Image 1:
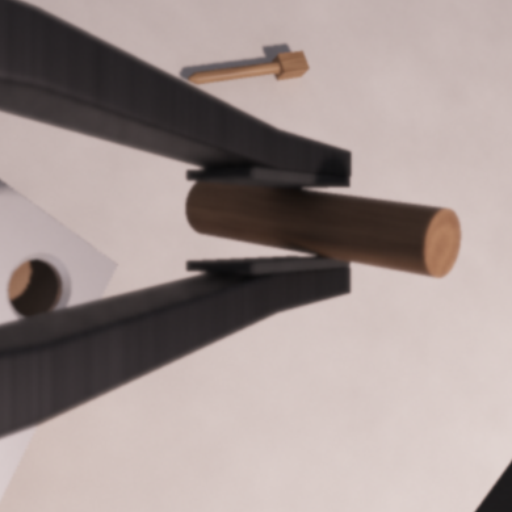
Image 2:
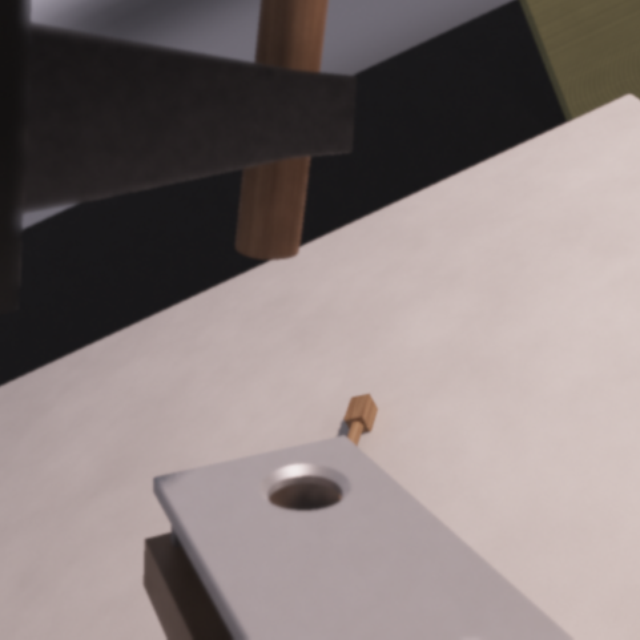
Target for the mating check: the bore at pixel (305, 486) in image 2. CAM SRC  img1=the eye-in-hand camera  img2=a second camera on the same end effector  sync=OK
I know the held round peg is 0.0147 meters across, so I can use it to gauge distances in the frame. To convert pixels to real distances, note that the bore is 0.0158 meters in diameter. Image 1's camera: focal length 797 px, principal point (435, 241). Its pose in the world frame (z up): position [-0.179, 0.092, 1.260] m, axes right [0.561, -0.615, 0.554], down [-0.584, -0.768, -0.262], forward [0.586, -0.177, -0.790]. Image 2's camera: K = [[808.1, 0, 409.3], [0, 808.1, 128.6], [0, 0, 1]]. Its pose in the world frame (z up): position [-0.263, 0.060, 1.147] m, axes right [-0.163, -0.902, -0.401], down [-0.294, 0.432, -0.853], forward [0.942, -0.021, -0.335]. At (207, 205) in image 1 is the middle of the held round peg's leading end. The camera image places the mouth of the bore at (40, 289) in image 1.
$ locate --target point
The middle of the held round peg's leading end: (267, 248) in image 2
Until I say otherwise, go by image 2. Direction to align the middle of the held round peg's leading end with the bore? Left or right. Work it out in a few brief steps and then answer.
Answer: Tip at (267, 248), bore at (305, 486)
Gap along the axis ≈ 45.1 mm
Pushed straight in, it lands at (260, 436)
Its miss has a component of 47.3 px left
Scale that way ≈ 4.53 px/mm
Offset = 47.3 / 4.53 = 10.4 mm
Answer: right

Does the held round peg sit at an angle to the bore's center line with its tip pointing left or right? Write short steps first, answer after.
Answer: Tip at (267, 248)
50 mm back along its center line: (291, 34)
If it were straight, that would be at (275, 32)
The difference has a component of 16.1 px right
At about 4.49 px/mm, that's 16.1 / 4.49 = 3.6 mm
Its tail end leans asin(3.6 / 50) = 4° that way, so its tip points left
Answer: left

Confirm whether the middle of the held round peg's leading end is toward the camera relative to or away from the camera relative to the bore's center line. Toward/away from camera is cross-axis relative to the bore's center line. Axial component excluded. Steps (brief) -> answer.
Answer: Image 2: tip at (267, 248), bore at (305, 486)
Image 1: tip at (207, 205), bore at (40, 289)
Let g be the gap along the axis, d the offset away from image 2's camera, and s the offset to the right in image 2
s ≈ -10.4 mm
In image 2 it looks 50.7 mm out along the axis: 0.88 g + 0.47 d + 0.01 s = 50.7
In image 1 it looks -23.2 mm across the axis (down is positive): -0.65 d + 0.76 s = -23.2
Solving: g = 45.2 mm, d = 23.5 mm
Answer: away

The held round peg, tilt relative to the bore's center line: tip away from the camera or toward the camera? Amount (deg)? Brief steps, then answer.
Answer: If it were straight, the held round peg would be seen about 77° from end-on
It's seen about 71° from end-on
Its tail end leans 77 - 71 = 6° toward the camera, so its tip points away from the camera
Answer: away, 6°
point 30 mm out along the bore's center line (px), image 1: (121, 293)
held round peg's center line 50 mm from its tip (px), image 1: (370, 231)
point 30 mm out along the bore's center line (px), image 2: (311, 346)
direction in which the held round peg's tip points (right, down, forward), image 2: [-0.14, 0.98, 0.17]
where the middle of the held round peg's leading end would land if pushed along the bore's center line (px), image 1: (84, 207)
